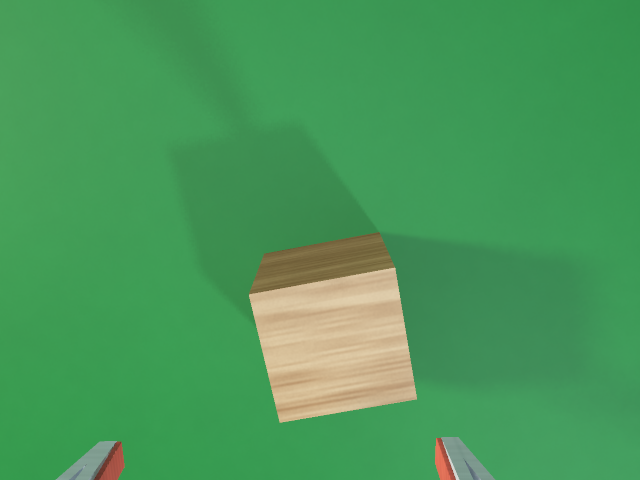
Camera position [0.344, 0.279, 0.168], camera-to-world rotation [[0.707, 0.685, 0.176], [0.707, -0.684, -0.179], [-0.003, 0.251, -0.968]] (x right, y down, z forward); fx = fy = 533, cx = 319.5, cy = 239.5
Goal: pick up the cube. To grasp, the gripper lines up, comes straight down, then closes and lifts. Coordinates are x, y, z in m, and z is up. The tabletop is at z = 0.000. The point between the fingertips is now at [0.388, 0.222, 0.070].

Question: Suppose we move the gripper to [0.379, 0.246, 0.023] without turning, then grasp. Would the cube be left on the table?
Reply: No.

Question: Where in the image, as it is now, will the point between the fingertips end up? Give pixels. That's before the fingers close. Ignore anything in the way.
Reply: [327, 276]

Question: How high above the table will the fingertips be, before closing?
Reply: 0.023 m

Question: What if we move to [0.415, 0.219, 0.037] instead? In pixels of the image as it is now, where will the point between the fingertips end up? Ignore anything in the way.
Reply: [348, 442]

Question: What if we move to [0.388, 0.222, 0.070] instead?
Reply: [277, 453]
